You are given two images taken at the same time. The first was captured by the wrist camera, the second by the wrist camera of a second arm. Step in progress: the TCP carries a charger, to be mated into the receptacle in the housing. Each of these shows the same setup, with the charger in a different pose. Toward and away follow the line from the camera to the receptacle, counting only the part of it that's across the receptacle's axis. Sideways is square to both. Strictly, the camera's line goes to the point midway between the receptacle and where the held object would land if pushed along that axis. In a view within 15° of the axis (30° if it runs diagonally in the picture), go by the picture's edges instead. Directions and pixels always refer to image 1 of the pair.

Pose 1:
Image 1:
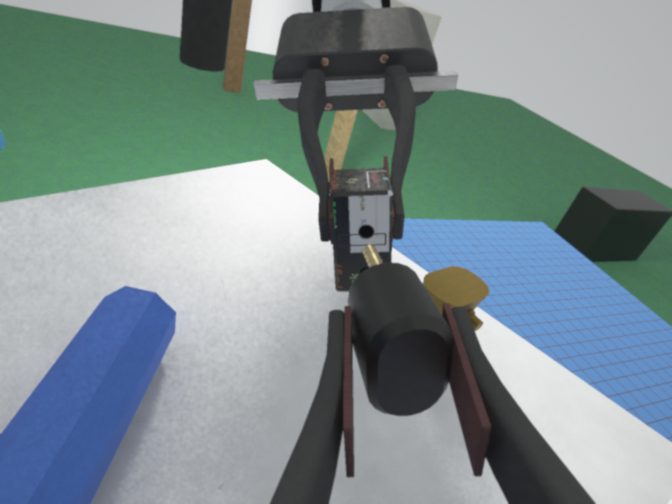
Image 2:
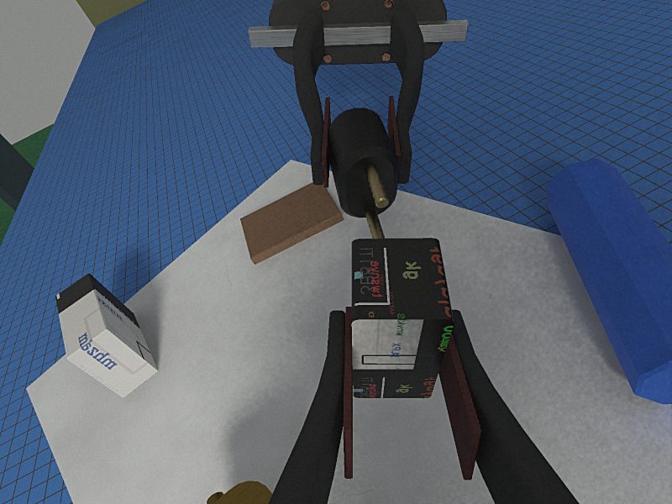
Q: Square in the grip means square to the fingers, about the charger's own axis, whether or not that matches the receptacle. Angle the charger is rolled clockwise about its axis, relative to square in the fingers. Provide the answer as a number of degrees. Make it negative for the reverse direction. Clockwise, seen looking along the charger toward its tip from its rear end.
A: 0
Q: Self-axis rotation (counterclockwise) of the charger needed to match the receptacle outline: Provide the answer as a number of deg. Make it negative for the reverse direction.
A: 0
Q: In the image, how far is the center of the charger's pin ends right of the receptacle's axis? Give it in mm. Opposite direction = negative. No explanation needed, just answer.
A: 0
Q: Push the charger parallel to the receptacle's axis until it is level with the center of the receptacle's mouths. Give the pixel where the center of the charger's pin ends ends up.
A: [366, 241]

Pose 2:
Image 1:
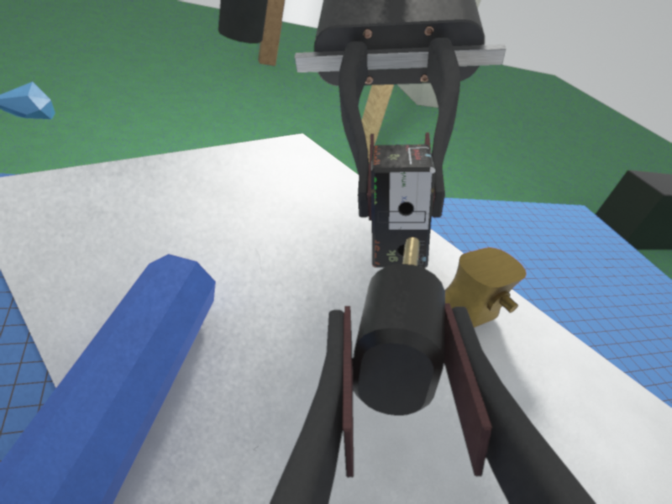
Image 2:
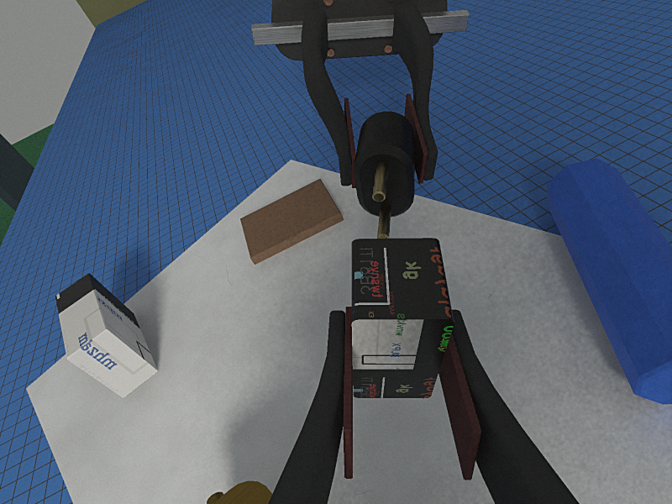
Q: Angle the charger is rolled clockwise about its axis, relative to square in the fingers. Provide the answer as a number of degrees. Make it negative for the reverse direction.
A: 6
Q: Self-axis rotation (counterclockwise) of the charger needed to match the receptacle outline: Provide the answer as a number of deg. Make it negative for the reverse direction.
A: 7
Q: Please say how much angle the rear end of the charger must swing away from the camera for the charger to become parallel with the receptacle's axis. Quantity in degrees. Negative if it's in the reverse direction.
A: -3
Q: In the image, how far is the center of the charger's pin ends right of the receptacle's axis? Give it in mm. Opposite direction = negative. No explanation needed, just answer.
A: 0
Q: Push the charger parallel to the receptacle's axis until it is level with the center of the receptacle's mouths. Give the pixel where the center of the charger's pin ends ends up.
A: [405, 223]

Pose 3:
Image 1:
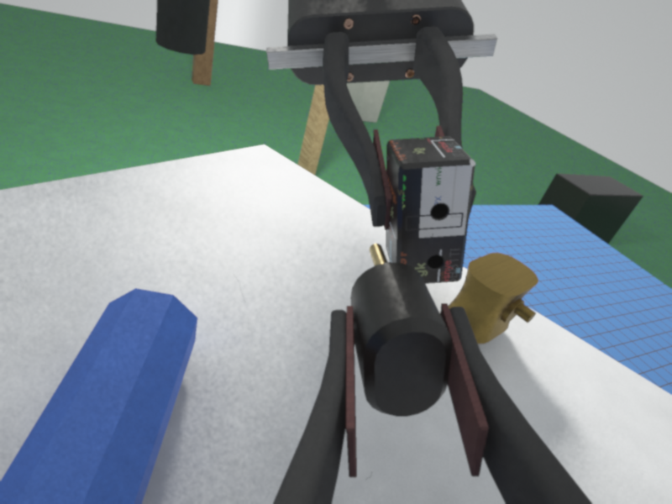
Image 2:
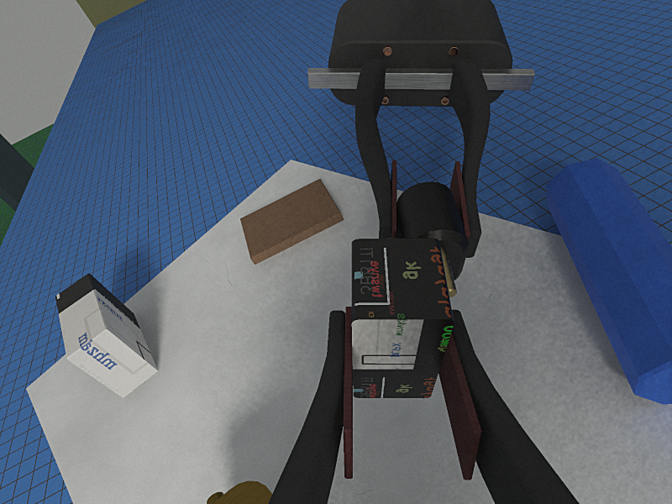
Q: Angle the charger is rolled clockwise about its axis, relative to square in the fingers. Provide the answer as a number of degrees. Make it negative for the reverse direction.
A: 0
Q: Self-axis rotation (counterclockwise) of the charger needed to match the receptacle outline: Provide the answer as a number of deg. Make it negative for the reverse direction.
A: 0
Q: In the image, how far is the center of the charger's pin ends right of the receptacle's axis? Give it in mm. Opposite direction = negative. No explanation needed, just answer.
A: -23
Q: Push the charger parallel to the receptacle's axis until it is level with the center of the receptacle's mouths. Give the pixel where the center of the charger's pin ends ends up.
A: [375, 272]

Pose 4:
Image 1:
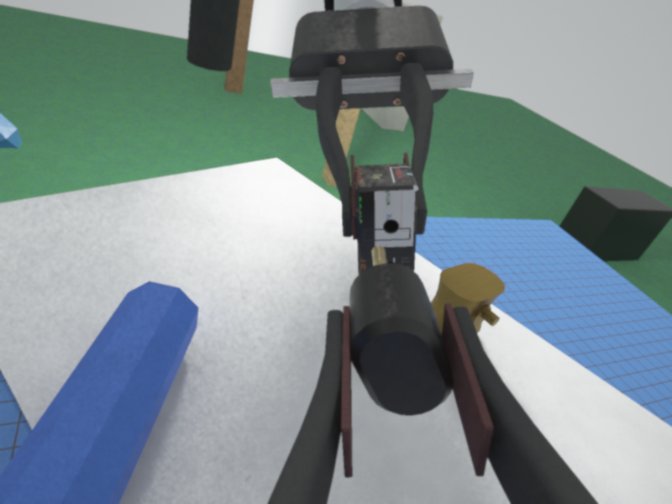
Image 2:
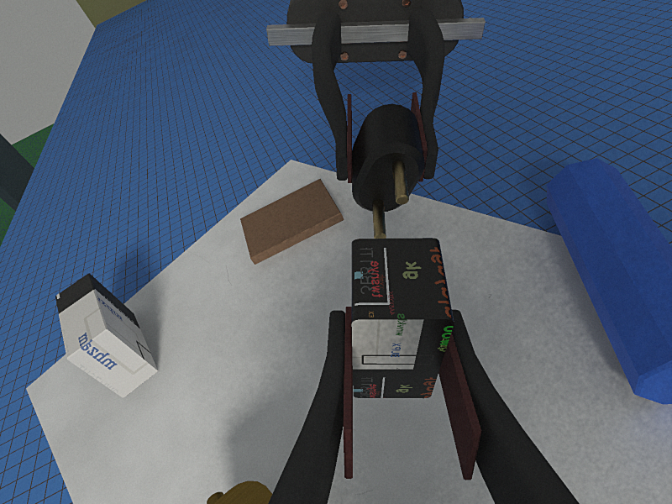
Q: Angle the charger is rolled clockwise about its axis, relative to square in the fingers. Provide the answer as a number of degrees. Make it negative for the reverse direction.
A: -20
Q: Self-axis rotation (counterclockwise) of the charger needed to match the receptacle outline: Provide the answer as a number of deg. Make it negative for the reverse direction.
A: -20
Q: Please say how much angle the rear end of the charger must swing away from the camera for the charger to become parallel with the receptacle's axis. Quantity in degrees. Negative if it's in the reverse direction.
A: 0
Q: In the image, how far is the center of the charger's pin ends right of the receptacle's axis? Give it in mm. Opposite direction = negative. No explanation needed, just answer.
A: -2
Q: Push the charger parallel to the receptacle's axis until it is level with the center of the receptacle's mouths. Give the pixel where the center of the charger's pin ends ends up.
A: [382, 237]

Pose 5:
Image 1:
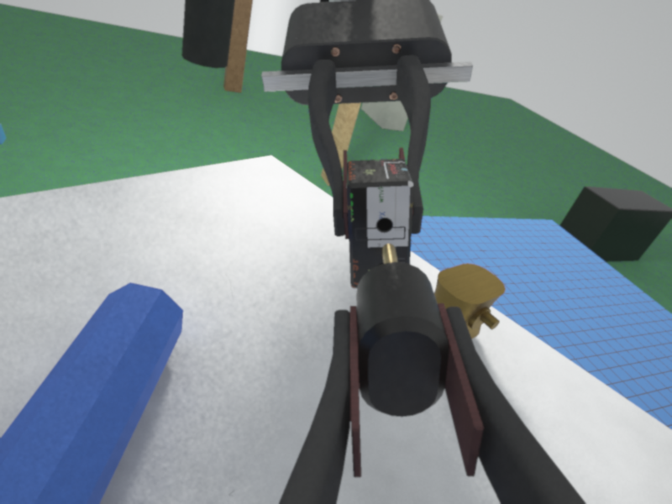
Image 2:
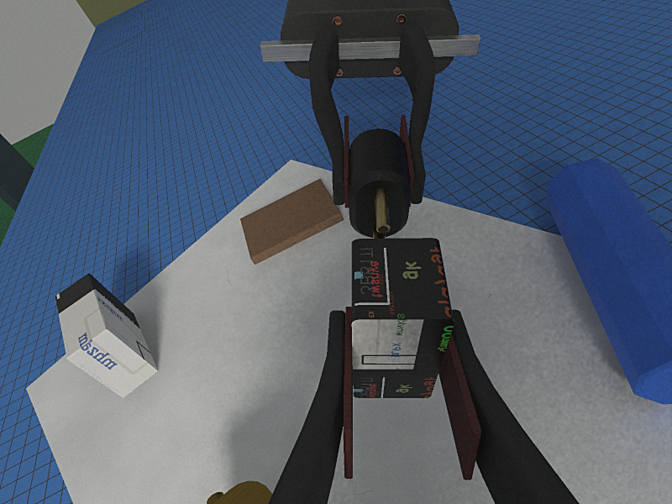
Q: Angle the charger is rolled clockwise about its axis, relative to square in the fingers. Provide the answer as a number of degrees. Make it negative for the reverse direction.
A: 0
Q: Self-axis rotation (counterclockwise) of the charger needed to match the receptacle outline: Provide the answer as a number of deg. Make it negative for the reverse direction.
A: 0
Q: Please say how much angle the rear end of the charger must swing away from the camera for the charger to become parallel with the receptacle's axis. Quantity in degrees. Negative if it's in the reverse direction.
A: 0
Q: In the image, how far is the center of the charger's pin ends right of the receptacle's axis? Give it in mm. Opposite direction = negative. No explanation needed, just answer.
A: 0
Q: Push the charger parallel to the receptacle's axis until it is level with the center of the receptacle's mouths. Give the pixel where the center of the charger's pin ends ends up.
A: [384, 248]
